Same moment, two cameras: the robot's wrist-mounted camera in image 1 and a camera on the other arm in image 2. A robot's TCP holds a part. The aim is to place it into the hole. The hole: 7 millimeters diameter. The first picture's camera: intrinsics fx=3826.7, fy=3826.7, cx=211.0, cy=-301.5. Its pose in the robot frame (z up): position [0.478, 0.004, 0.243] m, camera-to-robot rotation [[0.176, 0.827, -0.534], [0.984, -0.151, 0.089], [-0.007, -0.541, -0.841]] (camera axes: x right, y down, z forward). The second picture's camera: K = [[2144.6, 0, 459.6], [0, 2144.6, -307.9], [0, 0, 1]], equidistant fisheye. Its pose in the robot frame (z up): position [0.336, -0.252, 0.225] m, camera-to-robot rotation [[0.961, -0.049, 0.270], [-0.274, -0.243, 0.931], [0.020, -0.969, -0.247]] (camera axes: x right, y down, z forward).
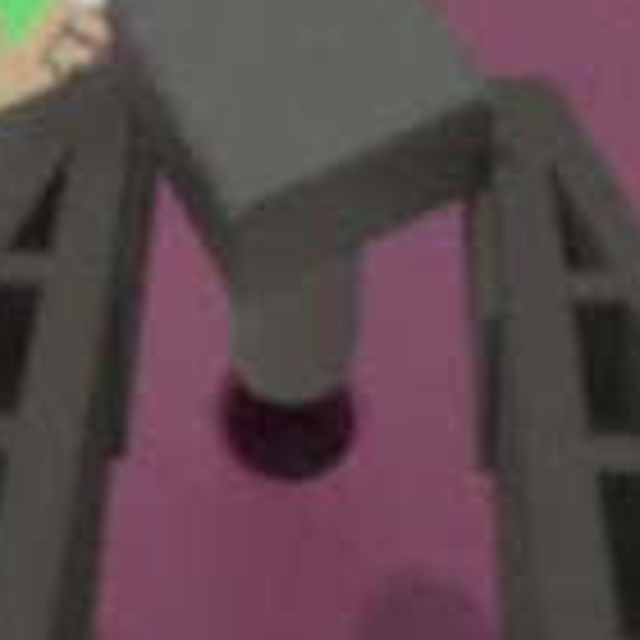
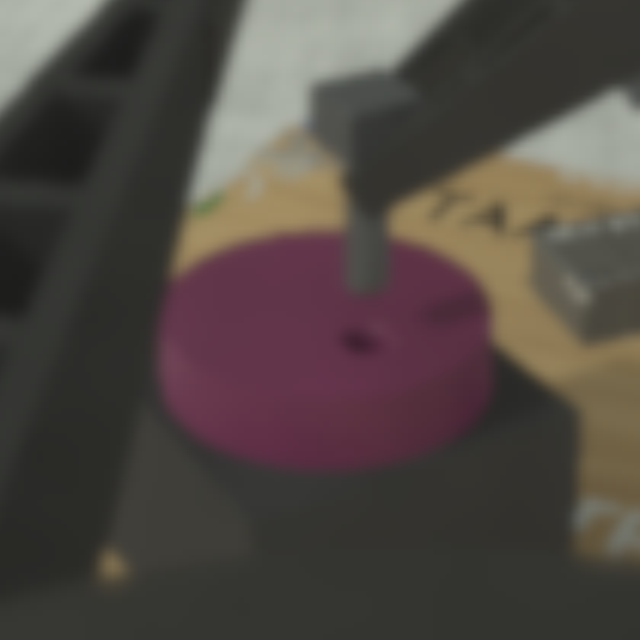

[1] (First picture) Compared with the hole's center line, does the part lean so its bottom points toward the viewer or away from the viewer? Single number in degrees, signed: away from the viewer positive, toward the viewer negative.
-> 0
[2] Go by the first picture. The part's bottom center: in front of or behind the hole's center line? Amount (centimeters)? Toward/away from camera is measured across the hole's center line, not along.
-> 0.00 cm
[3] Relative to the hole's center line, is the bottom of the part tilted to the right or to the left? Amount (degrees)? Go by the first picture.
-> 0°
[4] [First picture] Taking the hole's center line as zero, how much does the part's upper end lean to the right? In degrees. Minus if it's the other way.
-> 0
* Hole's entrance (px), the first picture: (290, 415)
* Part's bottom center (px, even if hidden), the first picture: (292, 347)
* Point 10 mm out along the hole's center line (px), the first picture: (292, 339)
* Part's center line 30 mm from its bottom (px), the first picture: (297, 75)
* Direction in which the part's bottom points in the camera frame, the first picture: [0.01, 0.54, 0.84]
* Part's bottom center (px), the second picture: (366, 288)
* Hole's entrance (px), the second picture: (365, 339)
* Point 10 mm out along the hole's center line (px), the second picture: (366, 282)
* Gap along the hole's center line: 0.90 cm
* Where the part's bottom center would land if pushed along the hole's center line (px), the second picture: (366, 339)
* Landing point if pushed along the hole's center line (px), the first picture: (290, 416)
